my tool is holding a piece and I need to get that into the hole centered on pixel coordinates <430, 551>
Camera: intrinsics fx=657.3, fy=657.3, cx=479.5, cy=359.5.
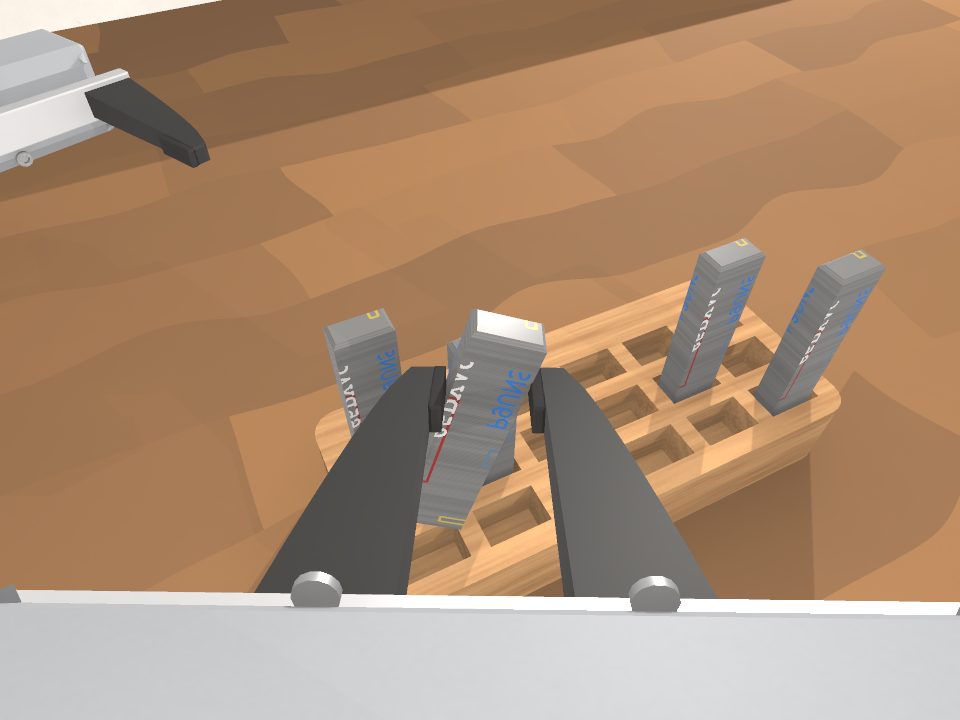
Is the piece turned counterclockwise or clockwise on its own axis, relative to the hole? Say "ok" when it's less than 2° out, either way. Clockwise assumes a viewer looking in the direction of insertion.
Clockwise
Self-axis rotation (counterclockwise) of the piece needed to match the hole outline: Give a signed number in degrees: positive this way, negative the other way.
27
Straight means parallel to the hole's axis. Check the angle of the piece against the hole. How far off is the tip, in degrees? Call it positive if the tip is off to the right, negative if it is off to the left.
-17°
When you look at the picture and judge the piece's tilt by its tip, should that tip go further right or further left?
The tip should go further right.
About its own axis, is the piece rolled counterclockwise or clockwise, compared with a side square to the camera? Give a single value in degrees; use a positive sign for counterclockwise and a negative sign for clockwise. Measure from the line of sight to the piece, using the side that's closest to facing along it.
16
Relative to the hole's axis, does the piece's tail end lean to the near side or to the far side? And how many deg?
2° to the far side
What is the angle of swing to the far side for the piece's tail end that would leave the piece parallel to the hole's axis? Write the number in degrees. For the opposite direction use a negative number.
-2
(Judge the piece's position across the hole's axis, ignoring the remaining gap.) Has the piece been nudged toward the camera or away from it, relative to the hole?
Away from it
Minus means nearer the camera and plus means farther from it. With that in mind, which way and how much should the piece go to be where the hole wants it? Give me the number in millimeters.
-5.8 mm
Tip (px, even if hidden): (432, 513)
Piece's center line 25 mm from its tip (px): (458, 450)
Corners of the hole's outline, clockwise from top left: (389, 547), (453, 519), (471, 556), (405, 586)
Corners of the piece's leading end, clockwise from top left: (408, 498), (457, 506), (456, 528), (406, 520)
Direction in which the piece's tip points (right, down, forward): [-0.28, 0.70, 0.66]
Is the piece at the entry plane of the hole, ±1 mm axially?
No
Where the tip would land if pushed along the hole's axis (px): (433, 529)
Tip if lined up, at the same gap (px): (428, 536)
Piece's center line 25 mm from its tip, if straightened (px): (425, 455)
